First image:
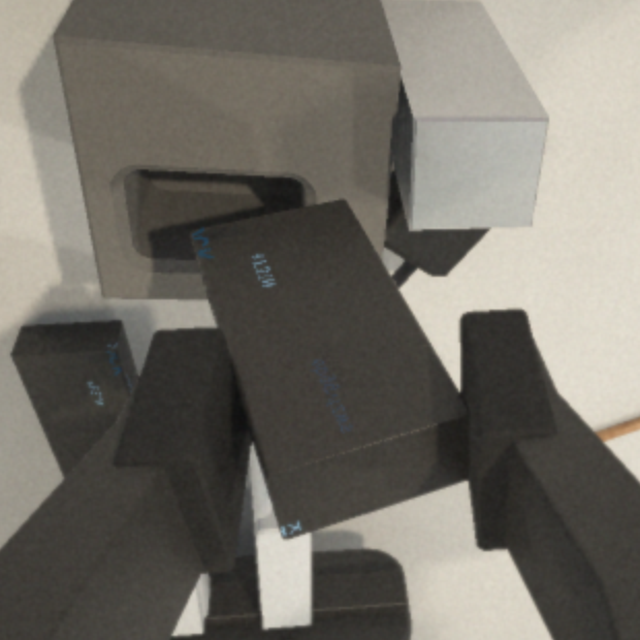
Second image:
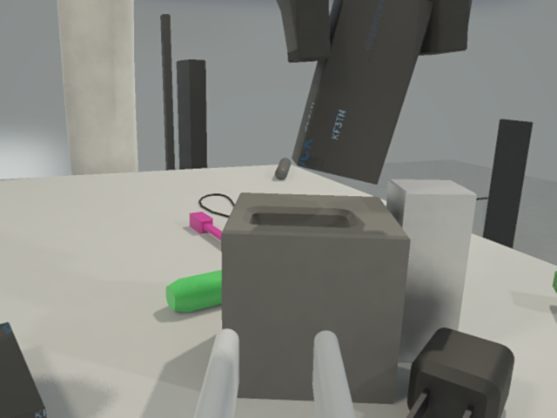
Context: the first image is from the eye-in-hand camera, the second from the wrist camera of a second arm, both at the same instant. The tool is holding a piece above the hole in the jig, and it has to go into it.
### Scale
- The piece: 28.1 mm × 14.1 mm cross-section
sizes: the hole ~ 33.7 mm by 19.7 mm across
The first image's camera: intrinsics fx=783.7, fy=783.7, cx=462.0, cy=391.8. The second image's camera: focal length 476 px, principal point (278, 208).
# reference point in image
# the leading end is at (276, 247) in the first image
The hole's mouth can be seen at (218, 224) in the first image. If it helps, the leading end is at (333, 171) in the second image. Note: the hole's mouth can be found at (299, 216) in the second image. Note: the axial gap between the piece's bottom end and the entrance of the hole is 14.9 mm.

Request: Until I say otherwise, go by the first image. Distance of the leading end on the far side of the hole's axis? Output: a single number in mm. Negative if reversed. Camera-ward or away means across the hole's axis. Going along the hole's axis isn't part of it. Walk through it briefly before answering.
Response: The first image: leading end at (276, 247), hole at (218, 224)
The second image: leading end at (333, 171), hole at (299, 216)
Let g be the gap along the axis, d the offset away from the first image's camera, and s the offset to the right in the first image
s ≈ 10.7 mm
In the first image it looks 2.6 mm out along the axis: 0.52 g + 0.85 d - 0.05 s = 2.6
In the second image it looks 15.7 mm out along the axis: 0.96 g - 0.27 d - 0.01 s = 15.7
Solving: g = 14.9 mm, d = -5.4 mm
So: -5.4
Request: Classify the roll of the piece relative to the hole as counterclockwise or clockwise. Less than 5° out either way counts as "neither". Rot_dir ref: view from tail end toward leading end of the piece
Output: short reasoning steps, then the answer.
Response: Across its leading end, its midline runs from (197, 265) to (350, 230)
Matched to the hole, that would run from (196, 254) to (350, 240)
So it's rolled about 9° counterclockwise
So: counterclockwise
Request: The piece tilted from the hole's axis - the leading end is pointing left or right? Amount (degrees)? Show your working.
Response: Leading end at (276, 247)
50 mm back along its center line: (359, 437)
If it were straight, that would be at (277, 447)
The difference has a component of 81.7 px right
At about 7.28 px/mm, that's 81.7 / 7.28 = 11.2 mm
Its tail end leans asin(11.2 / 50) = 13° that way, so its leading end points left
So: 13° left
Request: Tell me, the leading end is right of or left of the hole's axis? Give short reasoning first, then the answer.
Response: Leading end at (276, 247), hole at (218, 224)
Gap along the axis ≈ 14.9 mm
Pushed straight in, it lands at (275, 205)
Its miss has a component of 56.5 px right
Scale that way ≈ 5.31 px/mm
Offset = 56.5 / 5.31 = 10.6 mm
So: right
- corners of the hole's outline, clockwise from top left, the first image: (119, 173), (307, 183), (305, 268), (133, 263)
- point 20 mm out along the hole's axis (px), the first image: (213, 283)
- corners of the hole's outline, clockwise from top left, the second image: (252, 207), (346, 210), (353, 226), (247, 222)
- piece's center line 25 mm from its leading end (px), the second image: (354, 98)
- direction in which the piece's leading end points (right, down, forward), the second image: [-0.25, 0.93, 0.25]
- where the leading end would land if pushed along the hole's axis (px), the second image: (331, 213)
